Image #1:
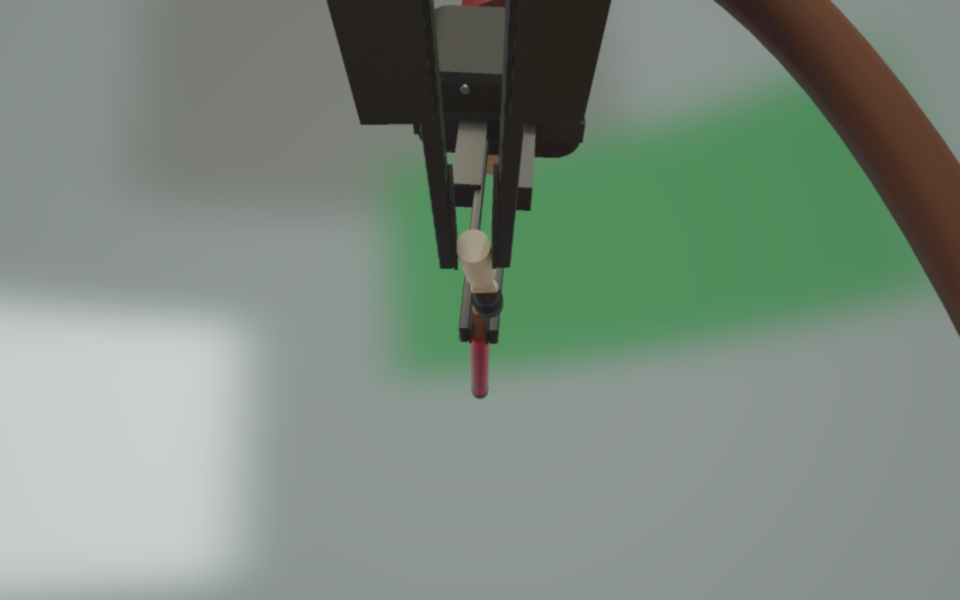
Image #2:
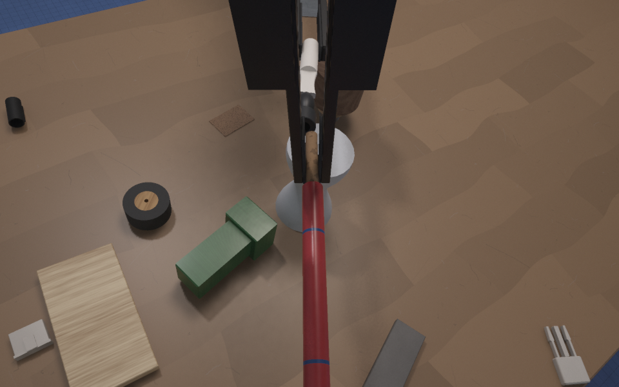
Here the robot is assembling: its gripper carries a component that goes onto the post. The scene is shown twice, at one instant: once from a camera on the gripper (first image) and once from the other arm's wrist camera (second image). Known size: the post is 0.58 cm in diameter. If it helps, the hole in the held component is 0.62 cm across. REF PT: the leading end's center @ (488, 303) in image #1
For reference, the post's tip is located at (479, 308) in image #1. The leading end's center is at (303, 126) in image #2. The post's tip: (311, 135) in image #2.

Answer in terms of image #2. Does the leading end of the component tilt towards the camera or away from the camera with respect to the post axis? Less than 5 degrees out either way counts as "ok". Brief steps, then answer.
Leading end at (303, 126)
50 mm back along its center line: (308, 70)
If it were straight, that would be at (303, 58)
The difference has a component of 11.1 px away from the camera
At about 1.42 px/mm, that's 11.1 / 1.42 = 7.8 mm
Its tail end leans asin(7.8 / 50) = 9° that way, so its leading end points towards the camera
Answer: towards
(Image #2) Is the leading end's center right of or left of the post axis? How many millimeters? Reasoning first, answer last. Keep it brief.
Leading end at (303, 126), post at (311, 135)
Gap along the axis ≈ 4.9 mm
Pushed straight on, it lands at (303, 134)
Its miss has a component of 7.6 px left
Scale that way ≈ 2.07 px/mm
Offset = 7.6 / 2.07 = 3.7 mm
Answer: left, 3.7 mm
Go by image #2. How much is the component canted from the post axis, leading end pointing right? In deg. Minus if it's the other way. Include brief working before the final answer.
Leading end at (303, 126)
50 mm back along its center line: (308, 70)
If it were straight, that would be at (303, 58)
The difference has a component of 5.2 px right
At about 1.8 px/mm, that's 5.2 / 1.8 = 2.9 mm
Its tail end leans asin(2.9 / 50) = 3° that way, so its leading end points left
Answer: -3
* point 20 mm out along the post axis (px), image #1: (479, 289)
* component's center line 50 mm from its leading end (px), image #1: (479, 270)
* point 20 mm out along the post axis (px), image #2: (310, 104)
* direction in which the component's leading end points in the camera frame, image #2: [-0.05, 0.74, -0.67]
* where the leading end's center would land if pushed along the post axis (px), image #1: (488, 308)
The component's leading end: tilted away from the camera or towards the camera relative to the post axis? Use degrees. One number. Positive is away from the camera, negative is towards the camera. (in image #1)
9
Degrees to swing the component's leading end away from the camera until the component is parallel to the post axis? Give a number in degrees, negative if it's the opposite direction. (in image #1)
-9
